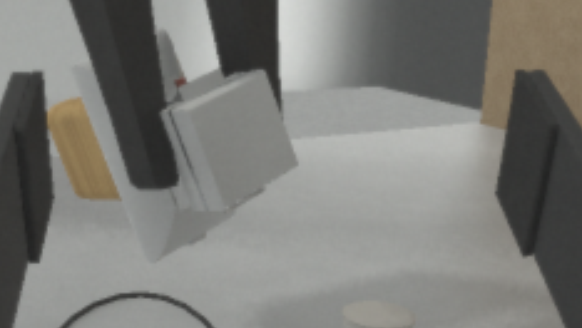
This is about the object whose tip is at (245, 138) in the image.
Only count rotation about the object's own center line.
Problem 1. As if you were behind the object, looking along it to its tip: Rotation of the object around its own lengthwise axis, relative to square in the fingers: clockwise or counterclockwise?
Clockwise
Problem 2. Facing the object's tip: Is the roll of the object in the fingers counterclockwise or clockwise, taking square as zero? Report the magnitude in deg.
Counterclockwise, 12°
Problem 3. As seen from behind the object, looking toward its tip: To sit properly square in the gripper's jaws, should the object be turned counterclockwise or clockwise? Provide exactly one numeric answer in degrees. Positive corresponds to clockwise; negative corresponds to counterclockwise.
-12
